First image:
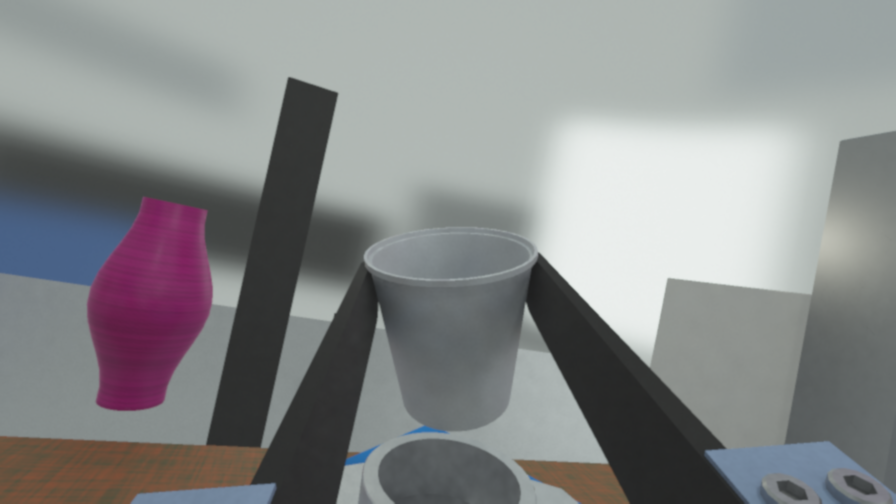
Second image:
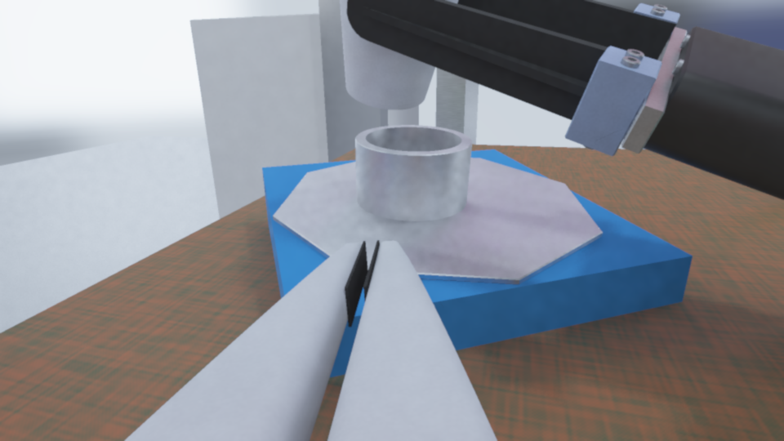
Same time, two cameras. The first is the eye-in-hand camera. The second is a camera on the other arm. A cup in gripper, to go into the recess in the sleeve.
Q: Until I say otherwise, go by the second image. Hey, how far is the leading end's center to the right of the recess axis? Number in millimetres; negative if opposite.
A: -15
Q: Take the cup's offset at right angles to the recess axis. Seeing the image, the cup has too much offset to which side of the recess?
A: The left
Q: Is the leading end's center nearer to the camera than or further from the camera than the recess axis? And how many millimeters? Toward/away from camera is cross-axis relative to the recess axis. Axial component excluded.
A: 9 mm further
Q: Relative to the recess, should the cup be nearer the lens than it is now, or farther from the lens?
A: Nearer
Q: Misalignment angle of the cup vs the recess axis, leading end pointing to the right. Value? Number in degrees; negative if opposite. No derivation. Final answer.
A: -7
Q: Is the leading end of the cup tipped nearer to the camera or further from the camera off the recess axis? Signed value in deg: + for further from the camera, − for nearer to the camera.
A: +17
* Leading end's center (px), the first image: (456,393)
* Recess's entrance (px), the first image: (449,475)
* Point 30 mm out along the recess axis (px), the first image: (461,393)
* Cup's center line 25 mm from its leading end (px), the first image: (454,336)
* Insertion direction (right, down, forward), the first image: [-0.14, 0.99, 0.05]
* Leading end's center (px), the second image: (386,90)
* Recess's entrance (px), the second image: (413,138)
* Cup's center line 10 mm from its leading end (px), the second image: (388,71)
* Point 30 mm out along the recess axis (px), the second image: (415,79)
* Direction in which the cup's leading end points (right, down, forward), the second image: [-0.13, 0.74, 0.66]
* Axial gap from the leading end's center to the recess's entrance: 23 mm
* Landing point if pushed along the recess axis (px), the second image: (385,133)
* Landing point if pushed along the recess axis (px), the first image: (448,449)
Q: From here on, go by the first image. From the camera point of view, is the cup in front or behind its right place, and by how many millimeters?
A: Behind, 17 mm
